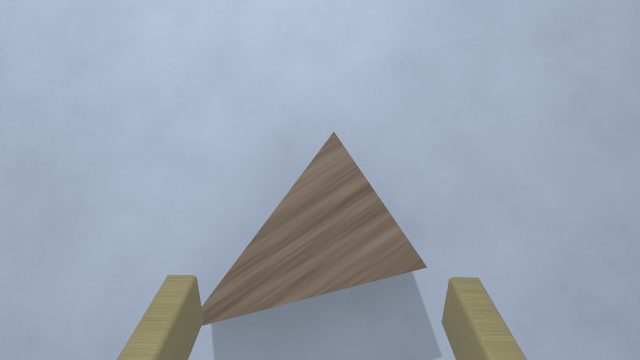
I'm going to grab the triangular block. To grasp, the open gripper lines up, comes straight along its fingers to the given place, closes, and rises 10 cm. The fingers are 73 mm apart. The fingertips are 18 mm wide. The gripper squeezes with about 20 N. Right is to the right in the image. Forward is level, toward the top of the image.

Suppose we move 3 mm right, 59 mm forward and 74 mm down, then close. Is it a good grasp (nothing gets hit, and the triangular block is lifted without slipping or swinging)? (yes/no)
no

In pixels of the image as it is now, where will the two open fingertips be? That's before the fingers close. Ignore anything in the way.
(258, 150) and (399, 150)

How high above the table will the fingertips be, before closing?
19 mm
